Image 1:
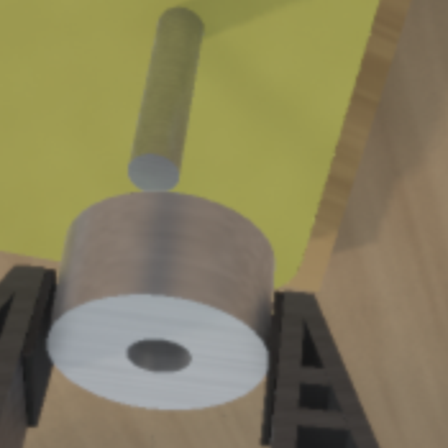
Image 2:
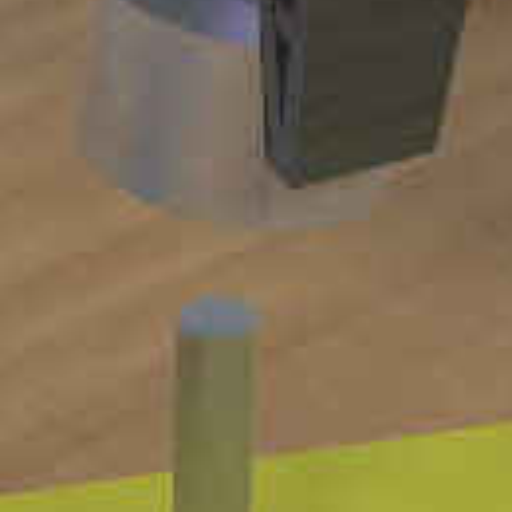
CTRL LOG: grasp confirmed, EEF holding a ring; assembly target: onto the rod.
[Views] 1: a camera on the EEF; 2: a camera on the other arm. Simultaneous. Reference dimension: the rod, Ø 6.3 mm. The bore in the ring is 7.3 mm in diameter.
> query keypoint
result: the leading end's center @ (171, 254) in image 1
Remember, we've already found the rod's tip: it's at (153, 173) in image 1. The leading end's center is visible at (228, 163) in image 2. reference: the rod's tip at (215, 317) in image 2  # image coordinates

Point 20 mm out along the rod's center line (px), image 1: (131, 290)
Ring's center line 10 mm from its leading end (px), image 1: (162, 325)
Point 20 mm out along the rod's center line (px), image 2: (220, 84)
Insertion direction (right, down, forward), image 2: [0.00, 0.85, 0.53]
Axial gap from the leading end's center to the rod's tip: 11.3 mm
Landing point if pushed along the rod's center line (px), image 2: (225, 291)
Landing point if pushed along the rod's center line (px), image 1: (181, 191)
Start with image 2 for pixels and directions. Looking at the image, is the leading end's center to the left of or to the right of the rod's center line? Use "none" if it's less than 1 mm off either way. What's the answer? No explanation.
none
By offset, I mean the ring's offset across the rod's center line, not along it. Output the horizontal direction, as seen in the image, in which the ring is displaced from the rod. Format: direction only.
right
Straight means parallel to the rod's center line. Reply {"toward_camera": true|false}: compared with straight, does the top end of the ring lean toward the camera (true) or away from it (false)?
{"toward_camera": false}
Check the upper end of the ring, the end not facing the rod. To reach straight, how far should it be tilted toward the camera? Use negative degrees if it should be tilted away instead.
5°
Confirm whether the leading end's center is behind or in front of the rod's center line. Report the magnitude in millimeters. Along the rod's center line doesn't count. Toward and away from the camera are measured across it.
4.1 mm behind
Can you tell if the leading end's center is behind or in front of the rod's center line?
Behind
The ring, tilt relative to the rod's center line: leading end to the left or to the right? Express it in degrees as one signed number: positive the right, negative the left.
-9
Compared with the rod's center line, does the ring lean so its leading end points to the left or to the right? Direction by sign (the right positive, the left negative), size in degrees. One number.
-9
